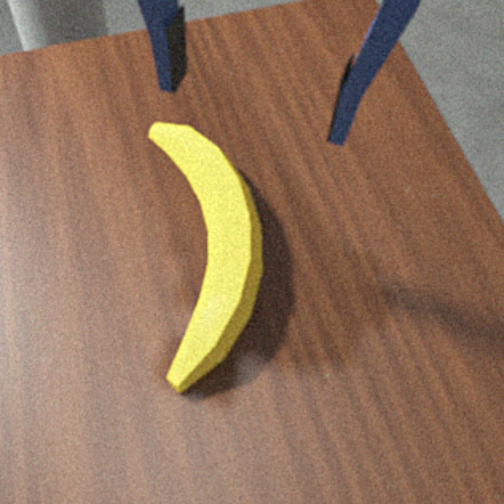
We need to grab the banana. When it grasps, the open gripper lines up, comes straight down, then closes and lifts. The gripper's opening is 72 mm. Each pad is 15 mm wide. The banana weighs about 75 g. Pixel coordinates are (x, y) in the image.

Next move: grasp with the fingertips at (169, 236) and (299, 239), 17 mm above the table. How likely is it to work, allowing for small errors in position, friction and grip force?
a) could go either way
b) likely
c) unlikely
a
